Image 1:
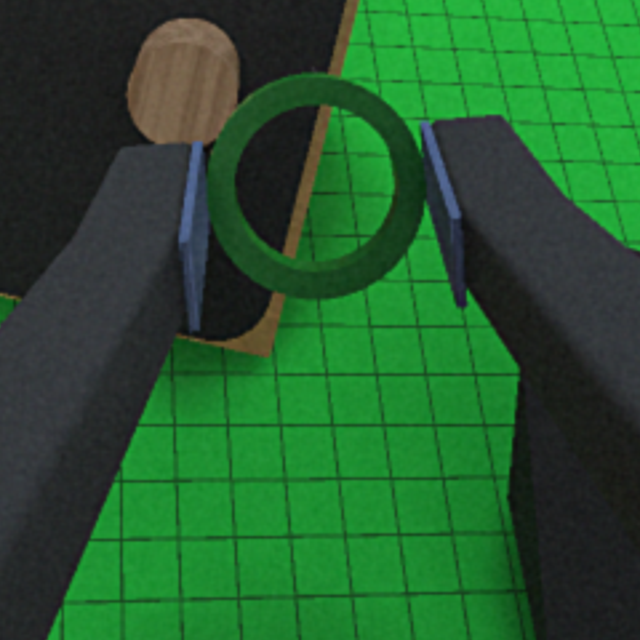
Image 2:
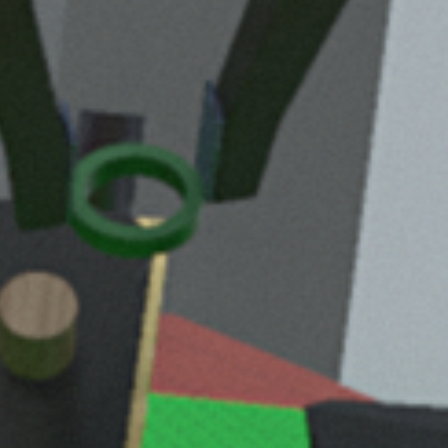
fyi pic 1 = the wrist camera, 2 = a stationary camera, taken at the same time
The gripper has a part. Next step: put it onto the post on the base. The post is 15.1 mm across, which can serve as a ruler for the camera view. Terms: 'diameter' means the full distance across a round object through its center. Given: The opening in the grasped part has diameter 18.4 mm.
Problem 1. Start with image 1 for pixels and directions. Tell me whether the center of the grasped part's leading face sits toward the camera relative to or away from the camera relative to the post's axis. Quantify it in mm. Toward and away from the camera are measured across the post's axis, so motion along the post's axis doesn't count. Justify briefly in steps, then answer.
Image 1: leading end at x=314, y=180, post at x=182, y=96
Image 2: leading end at x=134, y=211, post at x=37, y=305
Let g be the gap along the axis, d the offset away from image 1's camera, and s the offset to the right in image 1
s ≈ 17.2 mm
In image 1 it looks 6.2 mm out along the axis: 0.27 g + 0.95 d - 0.15 s = 6.2
In image 2 it looks 17.8 mm out along the axis: 0.54 g - 0.84 d + 0.05 s = 17.8
Solving: g = 31.7 mm, d = 0.2 mm
Answer: Away, 0.2 mm
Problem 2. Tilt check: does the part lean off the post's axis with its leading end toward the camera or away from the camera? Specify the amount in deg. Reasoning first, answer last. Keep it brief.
If it were straight, the part would be seen about 18° from end-on
It's seen about 8° from end-on
Its rear end leans 18 - 8 = 10° toward the camera, so its leading end points away from the camera
Answer: Away, 10 deg
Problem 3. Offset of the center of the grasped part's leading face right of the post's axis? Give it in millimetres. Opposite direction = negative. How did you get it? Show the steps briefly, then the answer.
Leading end at x=314, y=180, post at x=182, y=96
Gap along the axis ≈ 32.0 mm
Pushed straight on, it lands at x=307, y=105
Its miss has a component of 125.2 px right
Scale that way ≈ 7.29 px/mm
Offset = 125.2 / 7.29 = 17.2 mm
Answer: 17.2
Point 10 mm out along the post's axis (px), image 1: x=177, y=116
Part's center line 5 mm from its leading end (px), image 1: x=316, y=187
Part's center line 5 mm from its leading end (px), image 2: x=135, y=192
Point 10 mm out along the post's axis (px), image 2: x=38, y=277
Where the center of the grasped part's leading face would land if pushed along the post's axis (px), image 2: x=126, y=304
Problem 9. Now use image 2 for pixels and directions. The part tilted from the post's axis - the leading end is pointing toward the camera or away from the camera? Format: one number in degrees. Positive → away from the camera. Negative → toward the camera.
-10
